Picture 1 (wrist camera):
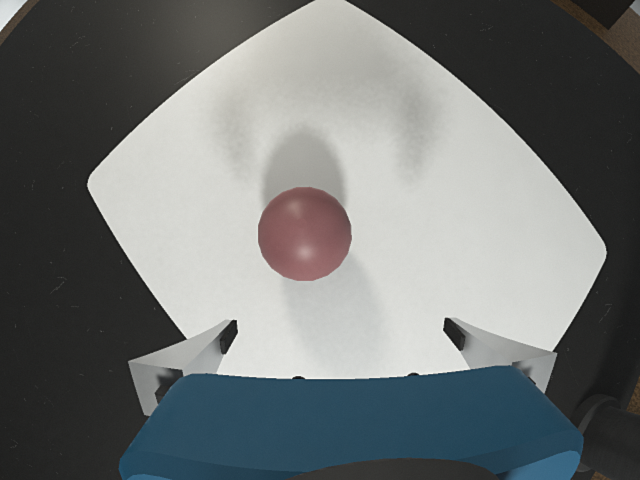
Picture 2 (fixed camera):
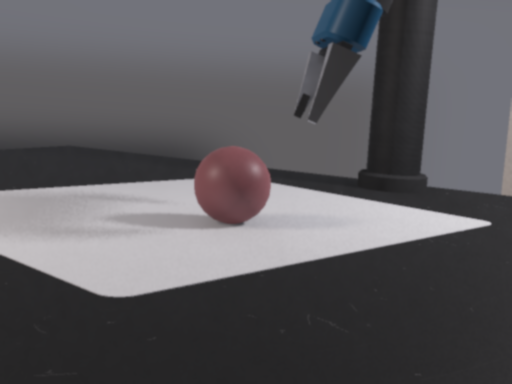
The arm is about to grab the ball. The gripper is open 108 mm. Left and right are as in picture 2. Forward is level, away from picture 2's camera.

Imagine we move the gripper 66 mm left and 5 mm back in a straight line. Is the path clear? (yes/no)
yes
